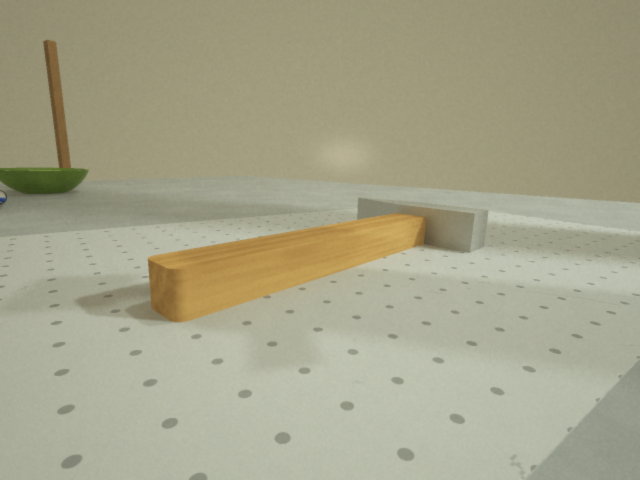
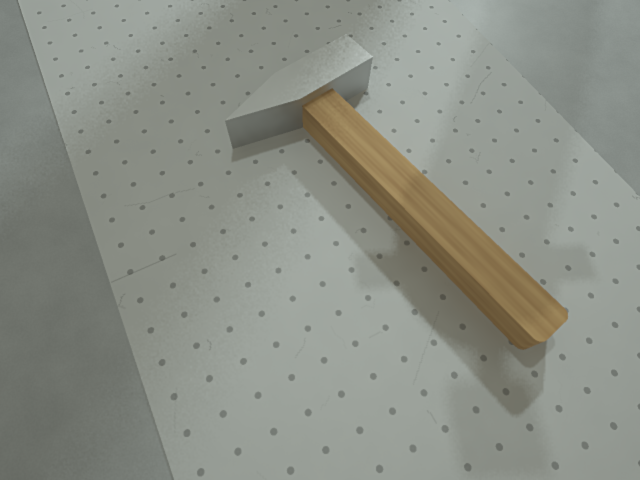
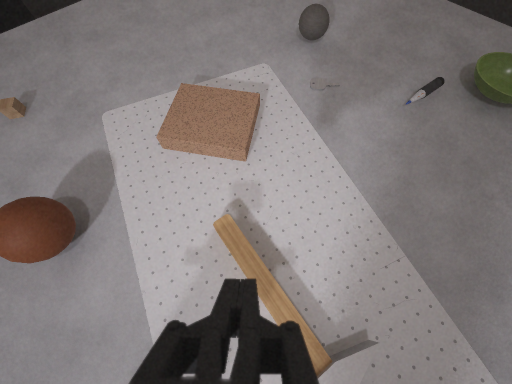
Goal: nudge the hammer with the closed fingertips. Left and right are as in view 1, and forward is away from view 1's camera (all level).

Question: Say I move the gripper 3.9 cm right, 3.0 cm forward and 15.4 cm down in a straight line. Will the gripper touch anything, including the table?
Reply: Yes
